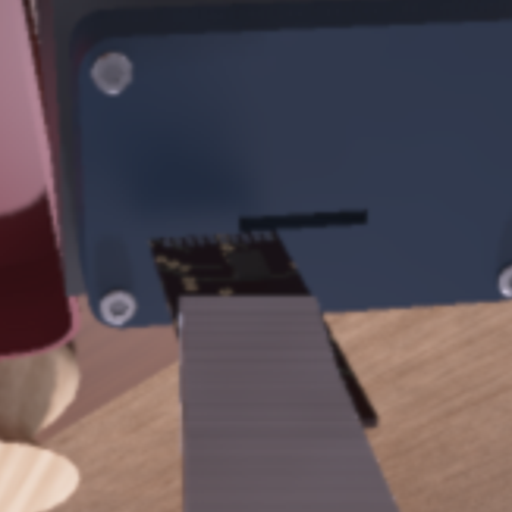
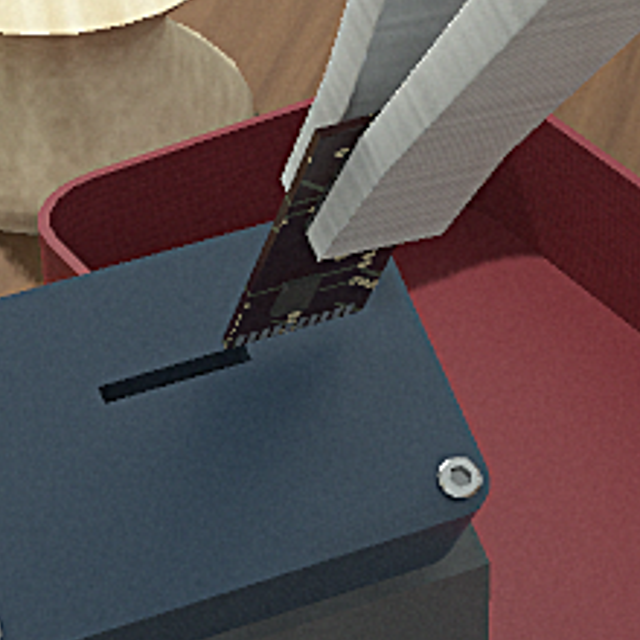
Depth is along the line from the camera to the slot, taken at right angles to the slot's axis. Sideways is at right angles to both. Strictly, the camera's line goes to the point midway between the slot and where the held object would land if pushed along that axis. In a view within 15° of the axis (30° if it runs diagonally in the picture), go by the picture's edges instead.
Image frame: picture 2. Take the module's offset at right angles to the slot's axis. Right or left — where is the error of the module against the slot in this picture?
Right

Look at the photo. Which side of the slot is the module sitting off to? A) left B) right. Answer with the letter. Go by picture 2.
B

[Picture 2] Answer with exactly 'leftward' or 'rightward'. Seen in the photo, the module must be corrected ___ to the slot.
leftward

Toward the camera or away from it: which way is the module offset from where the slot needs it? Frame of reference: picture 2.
Away

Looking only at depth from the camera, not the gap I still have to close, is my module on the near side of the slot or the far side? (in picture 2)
It's on the far side.

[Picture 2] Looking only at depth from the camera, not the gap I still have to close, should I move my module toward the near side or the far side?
Toward the near side.
